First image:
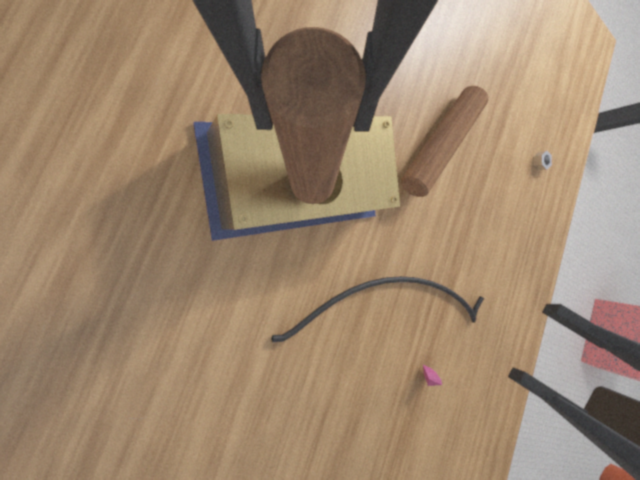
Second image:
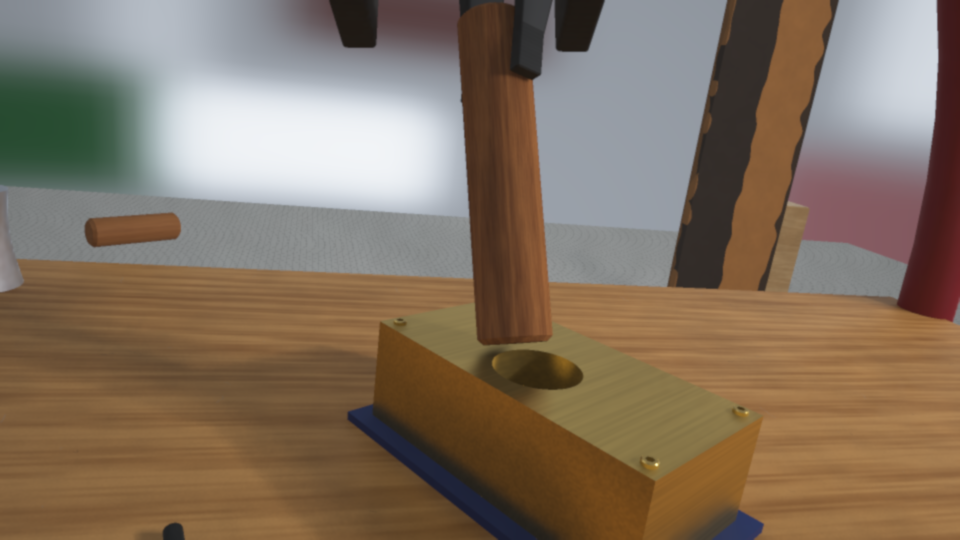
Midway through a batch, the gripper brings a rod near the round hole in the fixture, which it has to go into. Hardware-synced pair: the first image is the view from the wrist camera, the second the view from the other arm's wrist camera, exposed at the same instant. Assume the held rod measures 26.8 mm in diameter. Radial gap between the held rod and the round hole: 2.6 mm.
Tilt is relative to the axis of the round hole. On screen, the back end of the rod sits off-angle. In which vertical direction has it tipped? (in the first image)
Up
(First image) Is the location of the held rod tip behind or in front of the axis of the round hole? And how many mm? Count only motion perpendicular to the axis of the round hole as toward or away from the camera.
10.2 mm in front
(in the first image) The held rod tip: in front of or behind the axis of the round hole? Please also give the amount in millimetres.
10.2 mm in front
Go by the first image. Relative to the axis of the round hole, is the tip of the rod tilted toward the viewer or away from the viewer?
away
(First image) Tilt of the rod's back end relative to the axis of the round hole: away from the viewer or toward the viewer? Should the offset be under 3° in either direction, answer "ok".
toward
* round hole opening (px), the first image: (321, 180)
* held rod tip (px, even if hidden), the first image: (312, 183)
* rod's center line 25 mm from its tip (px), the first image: (312, 173)
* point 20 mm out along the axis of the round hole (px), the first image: (337, 175)
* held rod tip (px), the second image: (515, 343)
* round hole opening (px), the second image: (537, 368)
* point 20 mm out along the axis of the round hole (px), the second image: (546, 314)
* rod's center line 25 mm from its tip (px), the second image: (510, 273)
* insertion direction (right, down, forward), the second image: [-0.12, 0.95, 0.28]
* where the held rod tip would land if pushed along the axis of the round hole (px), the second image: (512, 358)
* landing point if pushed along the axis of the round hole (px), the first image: (308, 184)
